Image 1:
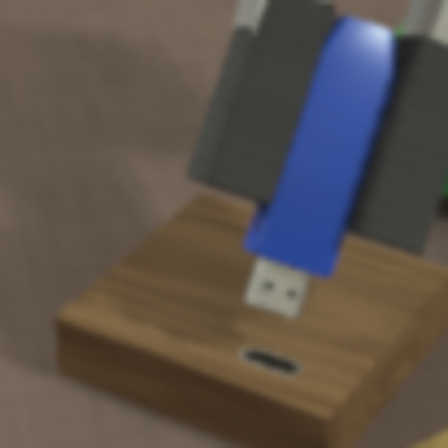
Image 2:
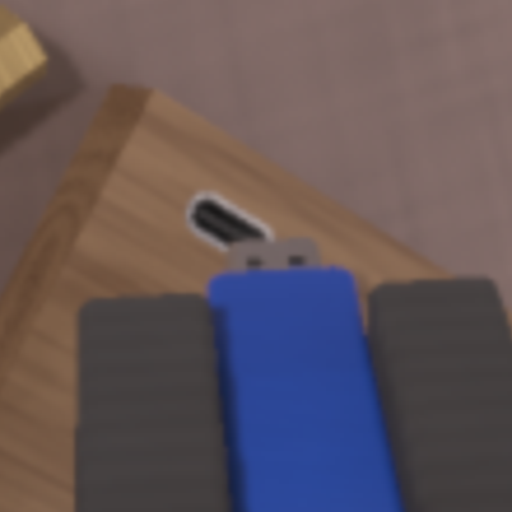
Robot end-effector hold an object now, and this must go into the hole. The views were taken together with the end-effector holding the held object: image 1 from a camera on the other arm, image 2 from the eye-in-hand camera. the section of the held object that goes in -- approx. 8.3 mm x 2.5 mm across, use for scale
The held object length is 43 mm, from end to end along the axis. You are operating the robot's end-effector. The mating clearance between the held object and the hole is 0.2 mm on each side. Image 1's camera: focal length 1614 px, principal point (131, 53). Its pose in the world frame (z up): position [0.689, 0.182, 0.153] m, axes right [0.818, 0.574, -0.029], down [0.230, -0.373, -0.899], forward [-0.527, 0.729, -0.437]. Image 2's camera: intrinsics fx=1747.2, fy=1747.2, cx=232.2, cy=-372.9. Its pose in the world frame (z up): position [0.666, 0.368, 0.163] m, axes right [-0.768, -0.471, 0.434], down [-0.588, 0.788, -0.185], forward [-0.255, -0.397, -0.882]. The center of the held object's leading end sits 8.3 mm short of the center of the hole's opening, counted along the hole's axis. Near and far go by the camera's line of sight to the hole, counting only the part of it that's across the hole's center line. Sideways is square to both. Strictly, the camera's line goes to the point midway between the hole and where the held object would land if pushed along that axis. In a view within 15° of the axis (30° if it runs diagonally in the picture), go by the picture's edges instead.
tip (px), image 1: (270, 311)
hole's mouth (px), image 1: (270, 361)
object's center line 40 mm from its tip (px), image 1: (357, 46)
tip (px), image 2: (271, 249)
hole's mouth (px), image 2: (230, 229)
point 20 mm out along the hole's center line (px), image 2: (335, 258)
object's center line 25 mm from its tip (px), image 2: (304, 462)
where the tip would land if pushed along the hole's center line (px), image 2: (231, 238)
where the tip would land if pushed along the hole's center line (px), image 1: (270, 358)
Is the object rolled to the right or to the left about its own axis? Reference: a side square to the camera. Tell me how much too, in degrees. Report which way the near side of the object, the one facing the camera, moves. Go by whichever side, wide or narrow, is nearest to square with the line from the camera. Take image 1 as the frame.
Can't tell exactly from this view: somewhere between 10° right and 39° right. I'd look again from closer, or from another side.
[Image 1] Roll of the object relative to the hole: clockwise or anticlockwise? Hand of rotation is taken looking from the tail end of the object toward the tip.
anticlockwise
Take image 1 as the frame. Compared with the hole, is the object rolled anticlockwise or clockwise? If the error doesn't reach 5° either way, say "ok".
anticlockwise
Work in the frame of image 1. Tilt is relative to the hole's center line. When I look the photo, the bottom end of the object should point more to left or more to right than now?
right
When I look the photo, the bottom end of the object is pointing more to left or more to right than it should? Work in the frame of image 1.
left
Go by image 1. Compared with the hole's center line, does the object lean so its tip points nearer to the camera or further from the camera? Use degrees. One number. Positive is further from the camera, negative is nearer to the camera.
-31
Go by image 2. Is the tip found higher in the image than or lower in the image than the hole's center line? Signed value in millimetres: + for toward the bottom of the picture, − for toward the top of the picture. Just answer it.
0.7
